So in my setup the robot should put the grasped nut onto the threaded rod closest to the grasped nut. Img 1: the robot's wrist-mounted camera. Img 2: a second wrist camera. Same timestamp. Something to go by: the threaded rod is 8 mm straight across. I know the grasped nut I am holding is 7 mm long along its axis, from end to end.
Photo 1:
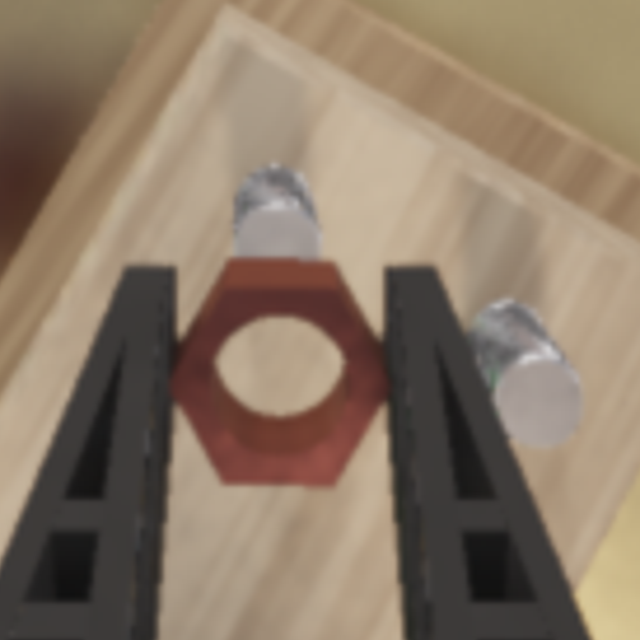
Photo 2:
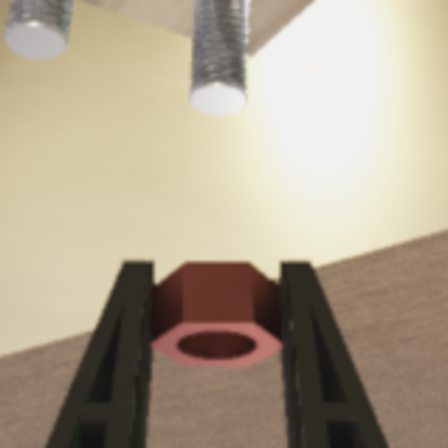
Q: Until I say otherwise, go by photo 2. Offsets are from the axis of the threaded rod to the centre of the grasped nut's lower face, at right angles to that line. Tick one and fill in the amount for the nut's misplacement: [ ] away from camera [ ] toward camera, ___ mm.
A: Toward camera, 0.9 mm
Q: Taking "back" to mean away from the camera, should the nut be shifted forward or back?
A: back
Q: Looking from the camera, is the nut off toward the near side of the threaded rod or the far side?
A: Near side
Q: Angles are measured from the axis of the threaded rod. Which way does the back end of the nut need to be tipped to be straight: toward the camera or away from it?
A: The back end needs to be tipped away from the camera.
